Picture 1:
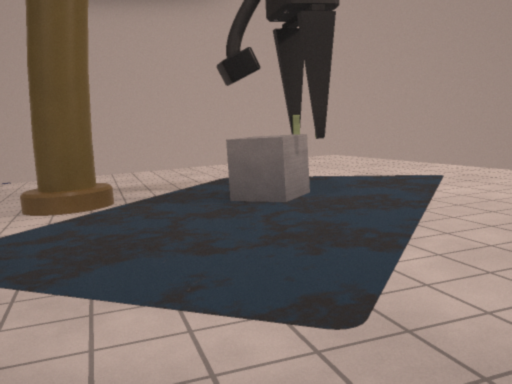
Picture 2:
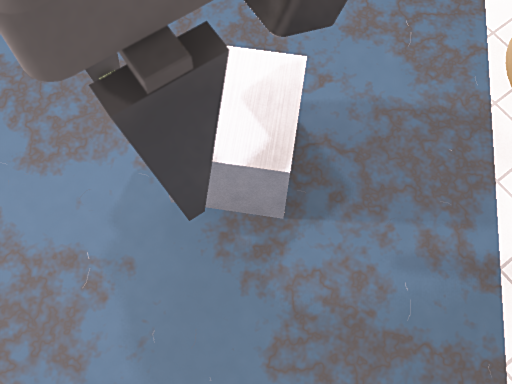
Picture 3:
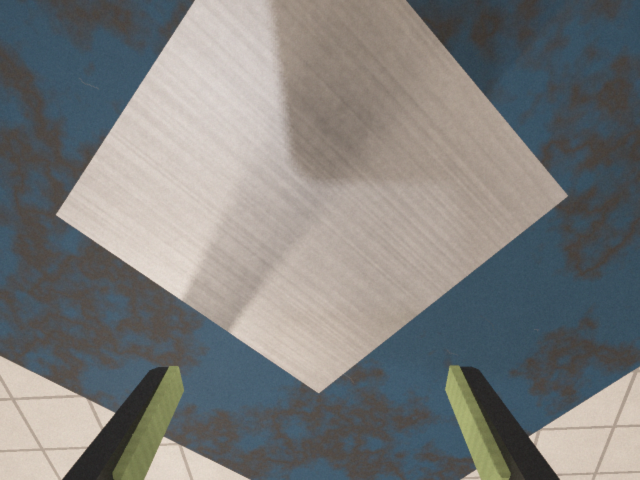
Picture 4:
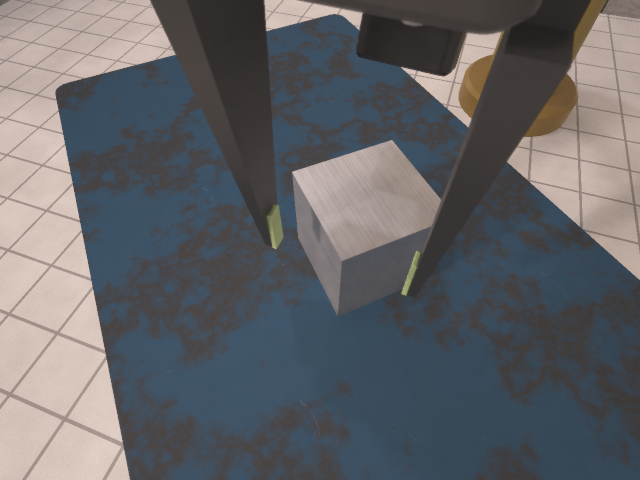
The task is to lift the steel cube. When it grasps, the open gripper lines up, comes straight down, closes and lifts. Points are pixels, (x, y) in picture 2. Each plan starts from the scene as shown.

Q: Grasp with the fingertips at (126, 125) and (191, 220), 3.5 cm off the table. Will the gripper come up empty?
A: Yes.

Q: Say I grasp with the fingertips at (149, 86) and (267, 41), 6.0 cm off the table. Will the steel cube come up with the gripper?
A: No.

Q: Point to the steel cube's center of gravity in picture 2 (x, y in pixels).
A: (234, 133)
